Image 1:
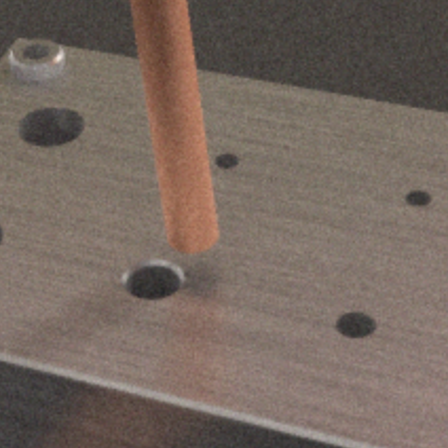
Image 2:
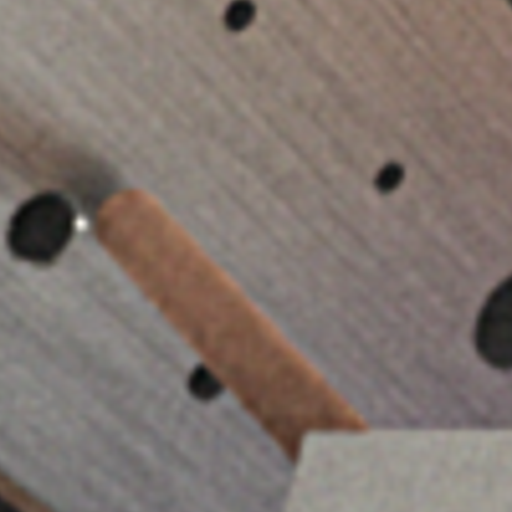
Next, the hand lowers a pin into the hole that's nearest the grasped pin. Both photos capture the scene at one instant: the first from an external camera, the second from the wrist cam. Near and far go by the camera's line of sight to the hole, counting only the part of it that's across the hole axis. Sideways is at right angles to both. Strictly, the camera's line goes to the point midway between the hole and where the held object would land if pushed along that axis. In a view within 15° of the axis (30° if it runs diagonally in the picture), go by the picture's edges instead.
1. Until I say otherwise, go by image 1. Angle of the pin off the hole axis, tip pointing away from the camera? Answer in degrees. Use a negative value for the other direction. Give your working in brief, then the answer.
If it were straight, the pin would be seen about 52° from end-on
It's seen about 48° from end-on
Its tail end leans 52 - 48 = 4° nearer to the camera, so its tip points further from the camera
=> +4
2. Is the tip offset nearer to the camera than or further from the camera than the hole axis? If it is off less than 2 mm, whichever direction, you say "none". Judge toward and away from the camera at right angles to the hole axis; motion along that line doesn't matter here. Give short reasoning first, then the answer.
Image 1: tip at (192, 235), hole at (153, 279)
Image 2: tip at (127, 221), hole at (45, 230)
Let g be the gap along the axis, d the offset away from image 1's camera, and s the offset to the right in image 1
s ≈ 4.5 mm
In image 1 it looks 4.2 mm out along the axis: 0.78 g + 0.63 d - 0.01 s = 4.2
In image 2 it looks -4.5 mm across the axis (down is positive): -0.92 d - 0.4 s = -4.5
Solving: g = 3.1 mm, d = 2.9 mm
=> further
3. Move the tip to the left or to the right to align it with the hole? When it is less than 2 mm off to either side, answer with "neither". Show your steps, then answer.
Tip at (192, 235), hole at (153, 279)
Gap along the axis ≈ 3.0 mm
Pushed straight in, it lands at (194, 258)
Its miss has a component of 43.0 px to the right
Scale that way ≈ 9.65 px/mm
Offset = 43.0 / 9.65 = 4.5 mm
=> left
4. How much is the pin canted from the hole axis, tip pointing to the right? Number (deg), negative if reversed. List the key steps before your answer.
Tip at (192, 235)
20 mm back along its center line: (170, 83)
If it were straight, that would be at (180, 74)
The difference has a component of 10.8 px to the left
At about 10.12 px/mm, that's 10.8 / 10.12 = 1.1 mm
Its tail end leans asin(1.1 / 20) = 3° that way, so its tip points to the right
=> +3
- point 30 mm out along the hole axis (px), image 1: (131, 34)
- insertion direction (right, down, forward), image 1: [0.11, 0.88, 0.46]
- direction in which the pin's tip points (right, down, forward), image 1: [0.16, 0.84, 0.51]
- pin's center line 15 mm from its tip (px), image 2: (213, 316)
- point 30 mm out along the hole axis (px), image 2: (250, 406)
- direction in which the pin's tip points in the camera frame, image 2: [-0.48, -0.50, 0.72]
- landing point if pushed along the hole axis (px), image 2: (108, 205)
